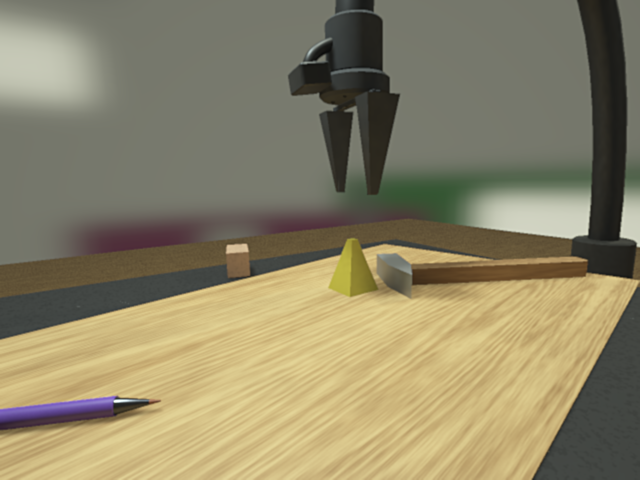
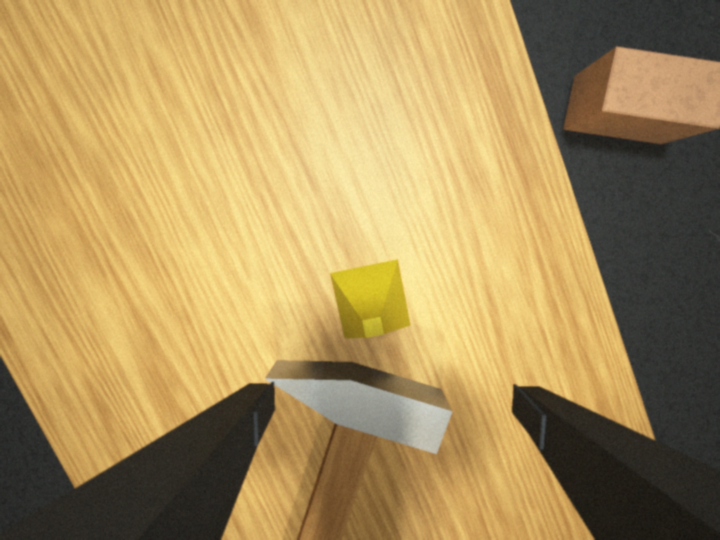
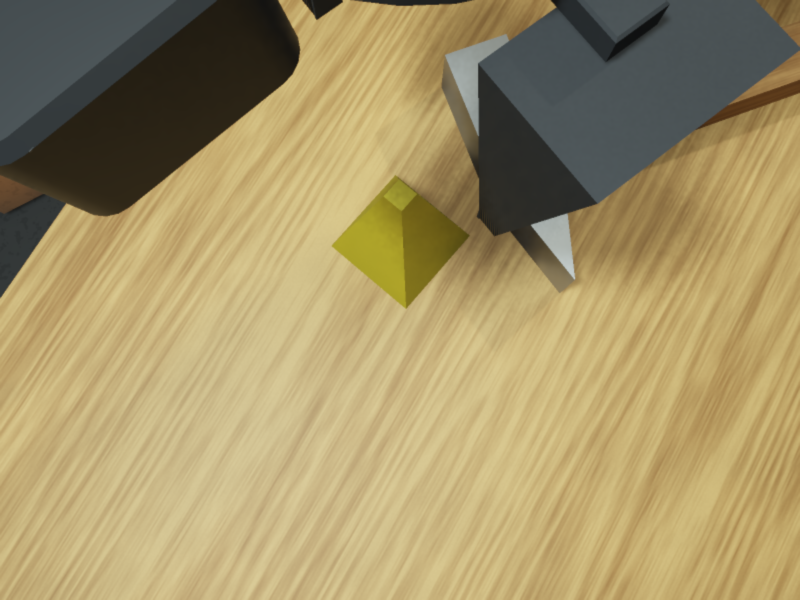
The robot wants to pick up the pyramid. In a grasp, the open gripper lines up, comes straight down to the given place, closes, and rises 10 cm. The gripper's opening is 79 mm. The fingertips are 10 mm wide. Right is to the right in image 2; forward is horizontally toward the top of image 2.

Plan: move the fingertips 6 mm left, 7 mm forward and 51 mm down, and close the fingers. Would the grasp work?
No.

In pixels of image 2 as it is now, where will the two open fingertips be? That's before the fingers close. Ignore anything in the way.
(289, 329) and (456, 331)

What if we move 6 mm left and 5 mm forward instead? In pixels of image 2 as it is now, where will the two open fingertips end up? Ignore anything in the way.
(255, 380) and (493, 383)

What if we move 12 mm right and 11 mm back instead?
(312, 425) and (546, 428)

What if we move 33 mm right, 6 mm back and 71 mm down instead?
(370, 342) and (518, 343)

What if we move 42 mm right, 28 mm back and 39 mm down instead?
(391, 414) and (566, 416)
